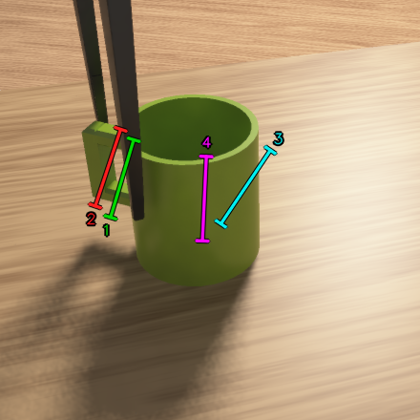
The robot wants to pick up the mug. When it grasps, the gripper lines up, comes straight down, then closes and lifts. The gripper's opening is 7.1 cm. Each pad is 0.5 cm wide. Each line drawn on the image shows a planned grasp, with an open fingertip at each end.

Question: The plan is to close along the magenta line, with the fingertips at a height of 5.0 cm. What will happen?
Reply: It's held firmly, and lifts cleanly.
